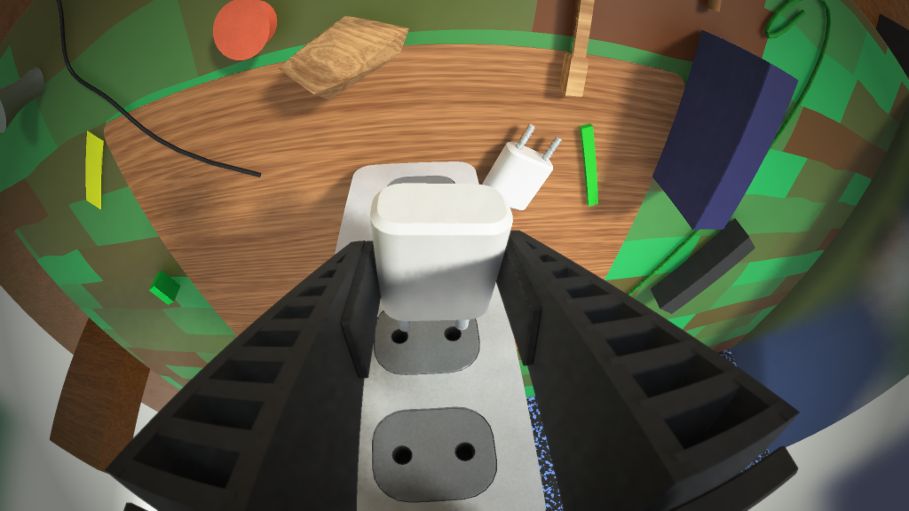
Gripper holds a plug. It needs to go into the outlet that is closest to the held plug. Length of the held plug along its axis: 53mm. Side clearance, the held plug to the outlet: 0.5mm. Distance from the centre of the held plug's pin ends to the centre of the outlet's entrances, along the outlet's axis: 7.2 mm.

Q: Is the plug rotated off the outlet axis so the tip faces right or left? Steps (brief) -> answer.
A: Tip at (433, 326)
50 mm back along its center line: (441, 211)
If it were straight, that would be at (429, 211)
The difference has a component of 12.1 px right
At about 4.44 px/mm, that's 12.1 / 4.44 = 2.7 mm
Its back end leans asin(2.7 / 50) = 3° that way, so its tip points left
Answer: left
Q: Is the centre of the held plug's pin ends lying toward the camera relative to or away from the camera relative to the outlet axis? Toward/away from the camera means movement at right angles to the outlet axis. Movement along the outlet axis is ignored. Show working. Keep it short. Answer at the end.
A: Tip at (433, 326), outlet at (426, 335)
Gap along the axis ≈ 7.2 mm
Pushed straight in, it lands at (433, 336)
Its miss has a component of 1.7 px toward the camera
Scale that way ≈ 2.43 px/mm
Offset = 1.7 / 2.43 = 0.7 mm
Answer: toward
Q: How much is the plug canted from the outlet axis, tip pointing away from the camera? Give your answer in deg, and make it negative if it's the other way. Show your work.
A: Tip at (433, 326)
50 mm back along its center line: (441, 211)
If it were straight, that would be at (429, 211)
The difference has a component of 0.1 px away from the camera
At about 2.84 px/mm, that's 0.1 / 2.84 = 0.0 mm
Its back end leans asin(0.0 / 50) = 0° that way
Answer: 0
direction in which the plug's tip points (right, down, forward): [-0.09, 0.67, 0.73]
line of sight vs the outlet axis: 29°
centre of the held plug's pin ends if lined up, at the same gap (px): (425, 325)
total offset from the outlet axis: 2.8 mm
